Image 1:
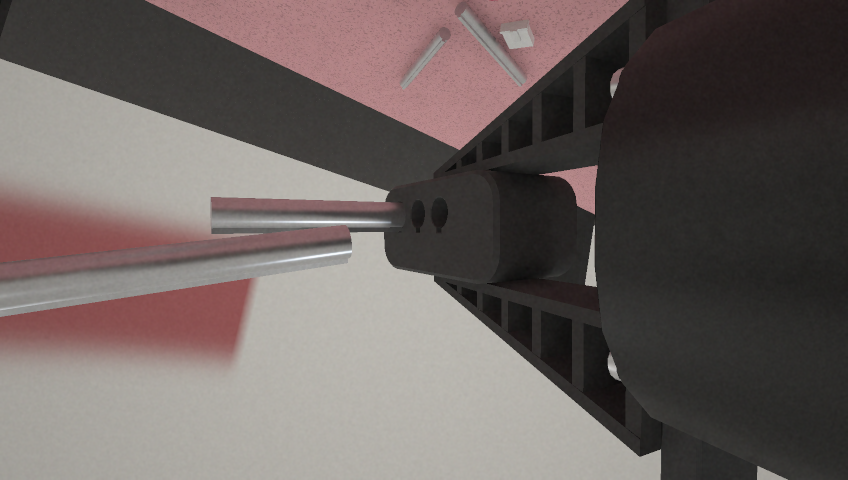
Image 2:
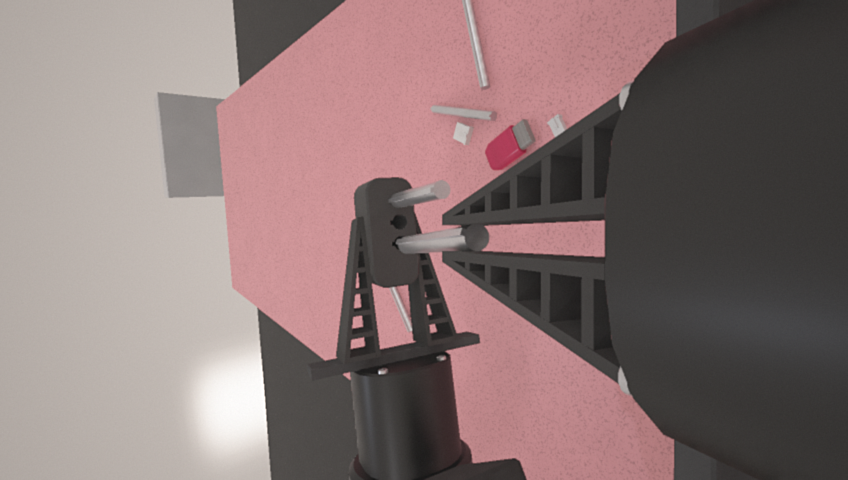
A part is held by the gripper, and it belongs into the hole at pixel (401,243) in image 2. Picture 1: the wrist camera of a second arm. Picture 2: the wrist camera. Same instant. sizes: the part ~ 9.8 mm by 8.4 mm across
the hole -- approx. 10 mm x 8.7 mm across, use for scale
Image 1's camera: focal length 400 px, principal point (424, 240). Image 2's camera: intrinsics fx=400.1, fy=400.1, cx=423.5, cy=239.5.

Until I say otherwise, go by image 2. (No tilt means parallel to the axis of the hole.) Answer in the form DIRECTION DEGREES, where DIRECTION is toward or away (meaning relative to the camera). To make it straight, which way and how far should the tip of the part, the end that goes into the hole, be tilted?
toward 6
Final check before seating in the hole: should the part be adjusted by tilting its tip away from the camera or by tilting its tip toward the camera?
It should be adjusted by tilting its tip 6° toward the camera.
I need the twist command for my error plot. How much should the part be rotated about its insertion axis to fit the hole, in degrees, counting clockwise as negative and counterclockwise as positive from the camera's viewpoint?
24°
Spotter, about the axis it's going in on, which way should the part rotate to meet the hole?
Counterclockwise
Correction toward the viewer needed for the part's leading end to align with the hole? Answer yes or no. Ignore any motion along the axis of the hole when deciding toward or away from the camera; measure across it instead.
No
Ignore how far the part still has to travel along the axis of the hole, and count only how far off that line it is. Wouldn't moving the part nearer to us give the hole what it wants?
No
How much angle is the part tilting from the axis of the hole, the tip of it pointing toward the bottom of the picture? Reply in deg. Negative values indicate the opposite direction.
+2
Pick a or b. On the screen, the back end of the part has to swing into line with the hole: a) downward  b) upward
a
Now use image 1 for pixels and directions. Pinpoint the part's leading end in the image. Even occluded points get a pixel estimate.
(346, 241)
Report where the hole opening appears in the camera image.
(438, 212)
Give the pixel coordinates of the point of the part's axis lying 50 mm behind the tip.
(93, 274)
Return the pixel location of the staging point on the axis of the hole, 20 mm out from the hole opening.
(373, 211)
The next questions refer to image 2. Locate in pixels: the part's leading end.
(406, 245)
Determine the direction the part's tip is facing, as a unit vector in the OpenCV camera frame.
[-0.30, 0.04, 0.95]
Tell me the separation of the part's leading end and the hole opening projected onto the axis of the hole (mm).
27.1 mm
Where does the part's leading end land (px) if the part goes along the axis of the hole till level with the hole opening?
(389, 244)
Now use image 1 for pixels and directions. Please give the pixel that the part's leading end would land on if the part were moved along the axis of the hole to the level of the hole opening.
(438, 239)
